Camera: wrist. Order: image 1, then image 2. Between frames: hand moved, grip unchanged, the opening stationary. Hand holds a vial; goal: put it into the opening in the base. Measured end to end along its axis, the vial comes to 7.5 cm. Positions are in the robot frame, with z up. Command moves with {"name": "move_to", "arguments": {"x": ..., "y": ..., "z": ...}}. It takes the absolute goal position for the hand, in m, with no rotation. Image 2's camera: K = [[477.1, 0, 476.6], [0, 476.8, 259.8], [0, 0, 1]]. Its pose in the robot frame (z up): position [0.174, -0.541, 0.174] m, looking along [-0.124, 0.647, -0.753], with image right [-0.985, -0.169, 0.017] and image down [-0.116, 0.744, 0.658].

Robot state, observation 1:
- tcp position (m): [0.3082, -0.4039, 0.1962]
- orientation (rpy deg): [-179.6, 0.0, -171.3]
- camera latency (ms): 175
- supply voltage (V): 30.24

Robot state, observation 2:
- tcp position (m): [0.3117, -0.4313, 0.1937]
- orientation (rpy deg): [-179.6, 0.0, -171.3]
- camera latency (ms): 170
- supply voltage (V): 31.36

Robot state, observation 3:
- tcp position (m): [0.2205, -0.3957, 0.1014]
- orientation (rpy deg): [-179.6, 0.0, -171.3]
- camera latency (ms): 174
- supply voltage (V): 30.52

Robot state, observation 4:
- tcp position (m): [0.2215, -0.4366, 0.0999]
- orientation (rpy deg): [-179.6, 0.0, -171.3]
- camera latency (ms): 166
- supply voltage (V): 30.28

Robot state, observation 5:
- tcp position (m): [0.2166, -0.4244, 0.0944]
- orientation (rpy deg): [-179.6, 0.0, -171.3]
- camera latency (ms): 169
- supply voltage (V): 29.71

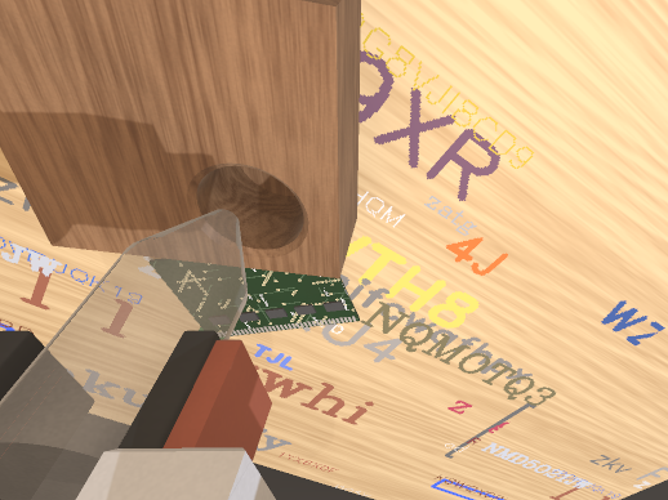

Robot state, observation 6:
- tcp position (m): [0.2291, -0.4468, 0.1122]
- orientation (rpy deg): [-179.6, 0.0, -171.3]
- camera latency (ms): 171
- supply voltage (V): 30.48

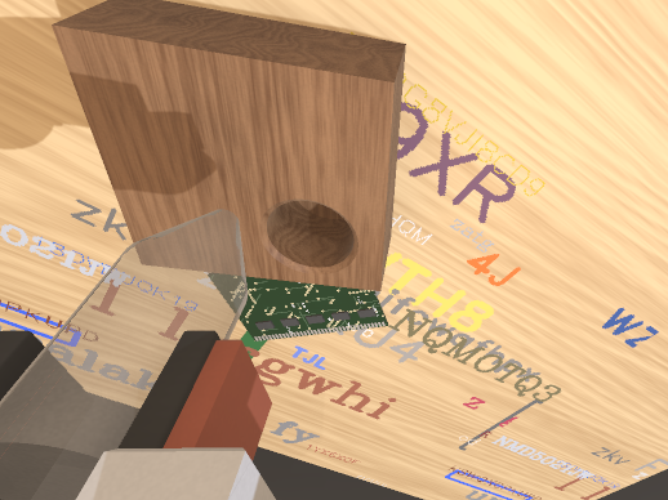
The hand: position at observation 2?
[0.3117, -0.4313, 0.1937]
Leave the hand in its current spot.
{"name": "move_to", "arguments": {"x": 0.2291, "y": -0.4468, "z": 0.1122}}
